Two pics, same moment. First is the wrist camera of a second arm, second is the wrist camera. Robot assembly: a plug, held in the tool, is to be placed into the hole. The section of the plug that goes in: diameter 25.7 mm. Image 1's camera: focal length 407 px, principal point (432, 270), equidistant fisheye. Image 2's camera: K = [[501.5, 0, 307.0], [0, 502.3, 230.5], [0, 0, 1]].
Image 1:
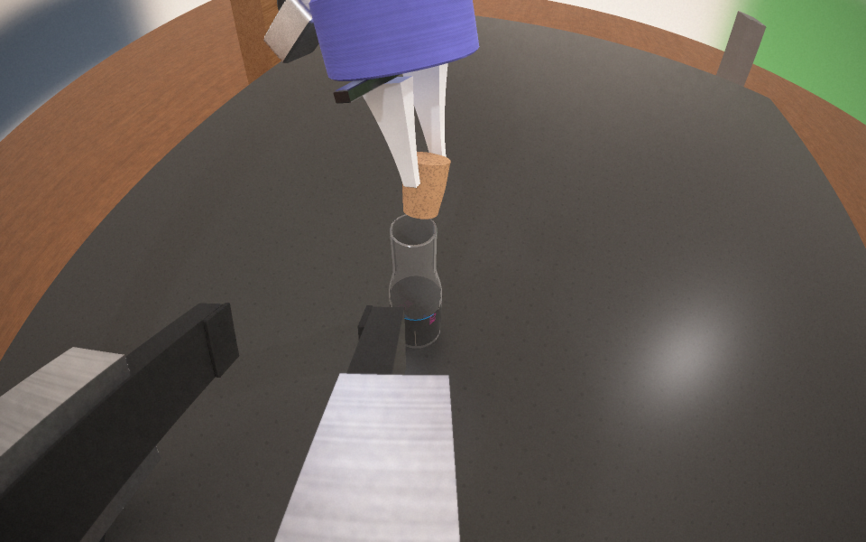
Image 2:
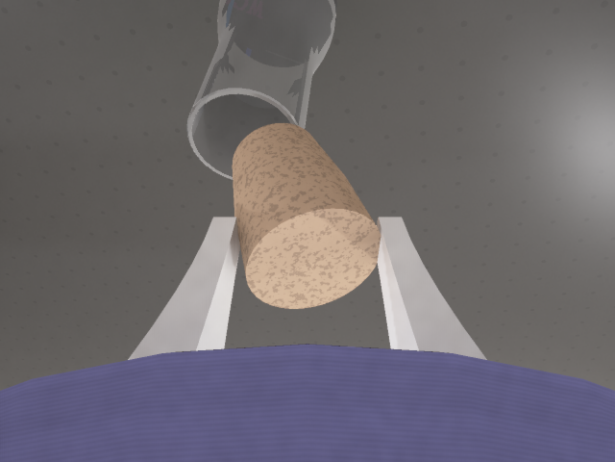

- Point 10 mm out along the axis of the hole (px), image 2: (237, 166)
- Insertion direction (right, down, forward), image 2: [0.08, -0.73, 0.68]
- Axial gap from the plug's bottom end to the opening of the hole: 0.007 m
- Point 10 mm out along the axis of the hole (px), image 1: (412, 217)
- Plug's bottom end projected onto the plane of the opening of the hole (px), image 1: (420, 220)
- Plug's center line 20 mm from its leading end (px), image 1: (424, 180)
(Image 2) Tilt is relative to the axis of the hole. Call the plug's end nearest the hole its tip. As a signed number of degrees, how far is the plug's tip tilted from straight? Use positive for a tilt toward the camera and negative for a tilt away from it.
-8.4°
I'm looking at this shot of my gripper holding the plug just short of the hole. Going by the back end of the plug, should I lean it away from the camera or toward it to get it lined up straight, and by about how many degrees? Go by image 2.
Away from the camera, 8.4°
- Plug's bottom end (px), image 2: (276, 161)
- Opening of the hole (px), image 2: (244, 140)
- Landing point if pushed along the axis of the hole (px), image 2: (279, 143)
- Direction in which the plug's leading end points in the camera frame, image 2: [-0.27, -0.67, 0.69]
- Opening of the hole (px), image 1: (413, 229)
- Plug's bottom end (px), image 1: (420, 211)
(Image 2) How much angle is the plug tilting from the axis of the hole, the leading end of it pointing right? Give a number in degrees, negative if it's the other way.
-18.8
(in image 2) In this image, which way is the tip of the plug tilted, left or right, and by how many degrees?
Left, 18.8 degrees
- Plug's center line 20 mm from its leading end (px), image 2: (297, 216)
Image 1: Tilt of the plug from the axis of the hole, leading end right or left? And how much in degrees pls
7.1 degrees left
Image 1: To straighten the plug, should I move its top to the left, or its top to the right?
Top to the left
